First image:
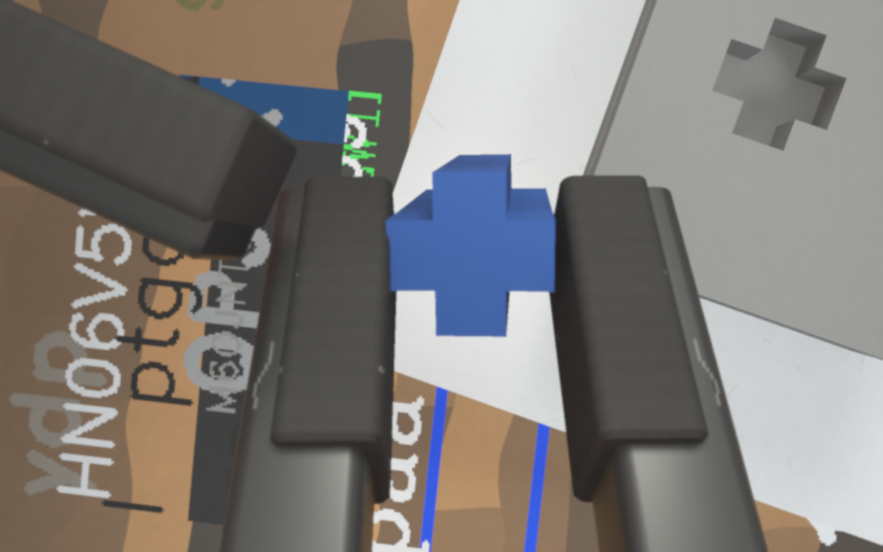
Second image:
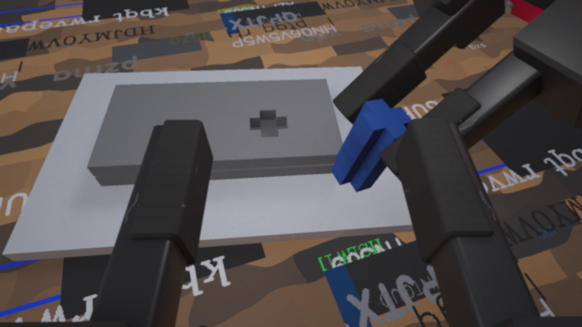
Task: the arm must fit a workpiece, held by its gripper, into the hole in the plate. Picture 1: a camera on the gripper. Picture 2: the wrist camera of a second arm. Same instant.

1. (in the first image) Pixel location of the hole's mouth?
(779, 84)
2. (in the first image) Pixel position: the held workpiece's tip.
(485, 214)
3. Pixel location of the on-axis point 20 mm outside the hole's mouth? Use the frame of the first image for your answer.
(861, 42)
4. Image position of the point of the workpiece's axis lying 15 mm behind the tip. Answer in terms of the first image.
(478, 233)
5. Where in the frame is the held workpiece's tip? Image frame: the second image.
(352, 173)
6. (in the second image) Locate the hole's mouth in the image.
(268, 123)
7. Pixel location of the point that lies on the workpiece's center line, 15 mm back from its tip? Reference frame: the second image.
(369, 146)
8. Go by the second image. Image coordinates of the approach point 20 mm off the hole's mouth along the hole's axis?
(268, 84)
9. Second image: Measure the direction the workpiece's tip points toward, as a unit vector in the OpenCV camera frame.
[-0.22, 0.60, 0.77]
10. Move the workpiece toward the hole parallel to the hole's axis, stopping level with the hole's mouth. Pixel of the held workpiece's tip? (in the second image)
(350, 178)
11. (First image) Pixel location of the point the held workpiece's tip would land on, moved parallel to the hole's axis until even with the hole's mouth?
(485, 215)
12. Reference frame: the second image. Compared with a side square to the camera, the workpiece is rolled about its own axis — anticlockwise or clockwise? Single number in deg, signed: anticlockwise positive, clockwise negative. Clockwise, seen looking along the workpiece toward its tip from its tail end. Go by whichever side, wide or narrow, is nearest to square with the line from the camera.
-33
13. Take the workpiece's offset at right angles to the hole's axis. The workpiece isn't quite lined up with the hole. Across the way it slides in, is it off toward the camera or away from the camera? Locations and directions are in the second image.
toward
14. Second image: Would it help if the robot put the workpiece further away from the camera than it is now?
Yes
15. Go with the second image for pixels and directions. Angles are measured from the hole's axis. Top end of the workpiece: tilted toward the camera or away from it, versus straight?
Away
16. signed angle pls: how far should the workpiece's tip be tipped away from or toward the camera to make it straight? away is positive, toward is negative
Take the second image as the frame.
+2°
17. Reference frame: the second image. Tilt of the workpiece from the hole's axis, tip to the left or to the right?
Left
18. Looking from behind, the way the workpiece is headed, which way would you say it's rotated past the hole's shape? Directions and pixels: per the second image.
Counterclockwise.
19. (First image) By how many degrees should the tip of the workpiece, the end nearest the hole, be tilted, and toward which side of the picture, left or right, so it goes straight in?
4° to the left
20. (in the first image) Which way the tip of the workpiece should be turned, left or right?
It should be turned to the left.
